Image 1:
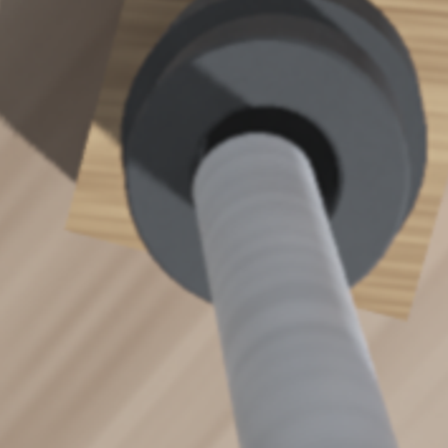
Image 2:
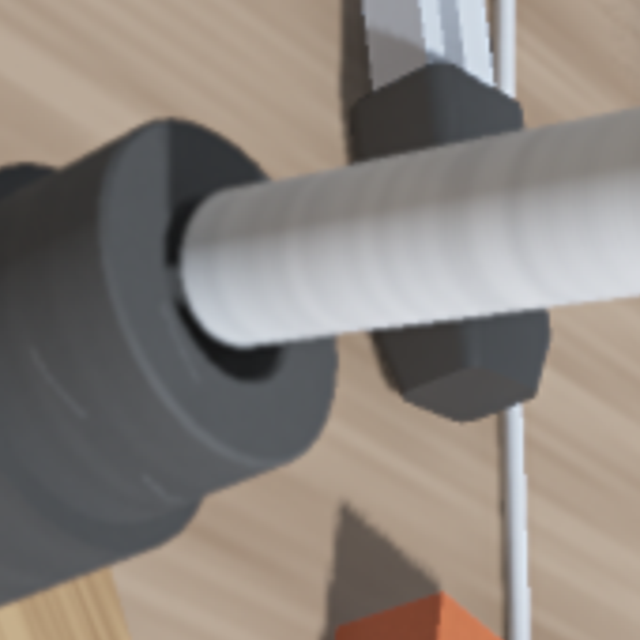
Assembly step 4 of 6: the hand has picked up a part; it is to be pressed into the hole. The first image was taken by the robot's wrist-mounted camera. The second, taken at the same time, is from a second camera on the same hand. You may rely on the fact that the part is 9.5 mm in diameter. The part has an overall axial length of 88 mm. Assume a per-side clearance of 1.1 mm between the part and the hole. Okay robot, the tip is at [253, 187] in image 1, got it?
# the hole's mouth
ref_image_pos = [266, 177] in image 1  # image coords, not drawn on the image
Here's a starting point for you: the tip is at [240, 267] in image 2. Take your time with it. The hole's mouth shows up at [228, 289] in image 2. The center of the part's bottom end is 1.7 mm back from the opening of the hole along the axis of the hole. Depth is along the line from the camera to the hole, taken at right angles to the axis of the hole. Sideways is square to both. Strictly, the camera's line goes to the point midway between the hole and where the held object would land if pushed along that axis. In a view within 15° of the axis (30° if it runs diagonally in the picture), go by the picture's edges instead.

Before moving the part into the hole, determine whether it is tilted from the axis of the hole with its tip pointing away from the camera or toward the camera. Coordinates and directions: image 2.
Away
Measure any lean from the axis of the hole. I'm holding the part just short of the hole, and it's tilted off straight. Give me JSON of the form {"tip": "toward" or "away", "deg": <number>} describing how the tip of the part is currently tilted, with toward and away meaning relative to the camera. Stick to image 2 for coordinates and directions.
{"tip": "away", "deg": 16}
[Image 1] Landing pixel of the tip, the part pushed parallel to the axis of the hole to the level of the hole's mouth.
[254, 182]
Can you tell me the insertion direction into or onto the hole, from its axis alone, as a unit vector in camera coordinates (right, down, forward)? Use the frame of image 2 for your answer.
[-0.68, 0.22, 0.70]
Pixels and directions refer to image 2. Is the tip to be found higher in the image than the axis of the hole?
Yes
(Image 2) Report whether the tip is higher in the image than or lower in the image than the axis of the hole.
Higher
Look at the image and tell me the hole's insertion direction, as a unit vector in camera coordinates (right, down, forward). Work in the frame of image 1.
[0.00, -0.10, 0.99]
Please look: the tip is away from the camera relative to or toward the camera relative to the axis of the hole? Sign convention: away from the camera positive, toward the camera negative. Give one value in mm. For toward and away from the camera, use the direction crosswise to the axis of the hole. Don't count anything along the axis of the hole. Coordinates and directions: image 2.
0
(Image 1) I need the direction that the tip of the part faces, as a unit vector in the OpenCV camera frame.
[-0.18, -0.37, 0.91]
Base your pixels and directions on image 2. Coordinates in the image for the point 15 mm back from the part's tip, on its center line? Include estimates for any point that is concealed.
[419, 237]
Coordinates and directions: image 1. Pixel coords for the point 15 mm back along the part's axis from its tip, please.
[279, 292]
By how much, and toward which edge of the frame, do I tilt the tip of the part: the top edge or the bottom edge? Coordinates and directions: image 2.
11° toward the bottom edge
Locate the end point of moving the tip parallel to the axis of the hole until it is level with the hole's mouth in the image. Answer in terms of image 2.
[219, 277]
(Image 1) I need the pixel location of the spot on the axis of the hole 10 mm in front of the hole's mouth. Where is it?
[259, 209]
